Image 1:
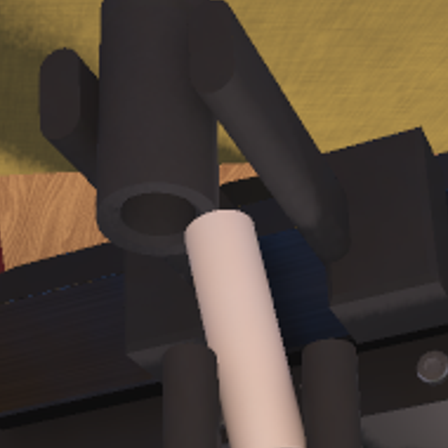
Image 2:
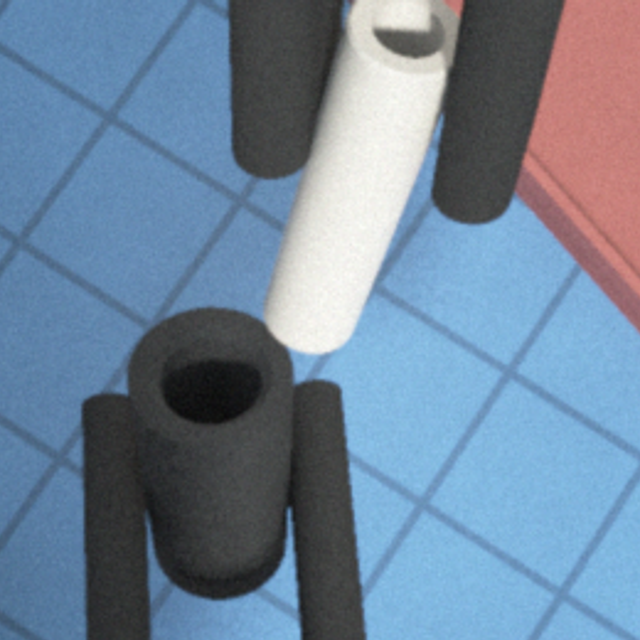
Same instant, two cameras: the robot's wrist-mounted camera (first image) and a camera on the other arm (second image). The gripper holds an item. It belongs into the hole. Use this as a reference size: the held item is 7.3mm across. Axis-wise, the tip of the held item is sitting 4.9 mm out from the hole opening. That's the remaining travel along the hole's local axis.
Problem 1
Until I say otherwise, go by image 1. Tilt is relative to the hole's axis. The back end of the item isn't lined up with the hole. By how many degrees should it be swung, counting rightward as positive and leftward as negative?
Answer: -9.7°

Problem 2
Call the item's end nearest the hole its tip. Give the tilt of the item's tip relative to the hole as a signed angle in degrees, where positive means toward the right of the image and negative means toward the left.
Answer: -9.7°

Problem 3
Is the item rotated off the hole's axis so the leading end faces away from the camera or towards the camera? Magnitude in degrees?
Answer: Away, 2.7°

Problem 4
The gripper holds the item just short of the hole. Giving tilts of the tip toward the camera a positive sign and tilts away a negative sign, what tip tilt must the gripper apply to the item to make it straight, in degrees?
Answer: +2.7°

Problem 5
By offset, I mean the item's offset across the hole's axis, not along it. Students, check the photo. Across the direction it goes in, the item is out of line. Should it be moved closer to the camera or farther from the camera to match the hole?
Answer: Farther

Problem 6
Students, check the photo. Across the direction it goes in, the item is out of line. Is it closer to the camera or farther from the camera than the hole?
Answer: Closer

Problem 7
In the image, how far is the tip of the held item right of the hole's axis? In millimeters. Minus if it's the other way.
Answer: 6

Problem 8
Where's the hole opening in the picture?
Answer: (158, 220)

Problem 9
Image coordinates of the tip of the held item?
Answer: (219, 232)

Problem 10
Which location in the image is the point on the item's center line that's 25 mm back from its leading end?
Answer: (267, 441)

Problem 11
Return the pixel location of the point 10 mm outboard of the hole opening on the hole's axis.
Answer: (158, 300)

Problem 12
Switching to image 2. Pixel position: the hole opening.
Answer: (210, 375)

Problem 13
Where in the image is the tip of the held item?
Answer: (309, 313)

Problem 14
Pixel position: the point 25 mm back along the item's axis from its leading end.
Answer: (396, 64)

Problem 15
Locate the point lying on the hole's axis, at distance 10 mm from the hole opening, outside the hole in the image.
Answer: (205, 296)

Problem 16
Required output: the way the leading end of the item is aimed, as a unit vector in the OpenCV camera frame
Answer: [-0.14, 0.40, 0.90]

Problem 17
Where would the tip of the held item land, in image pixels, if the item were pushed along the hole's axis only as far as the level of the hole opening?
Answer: (307, 350)

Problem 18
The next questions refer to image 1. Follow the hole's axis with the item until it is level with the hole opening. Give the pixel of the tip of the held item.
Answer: (218, 193)

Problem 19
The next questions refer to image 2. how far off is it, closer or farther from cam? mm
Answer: farther, 2 mm

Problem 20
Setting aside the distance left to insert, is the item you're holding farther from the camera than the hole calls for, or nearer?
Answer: Farther
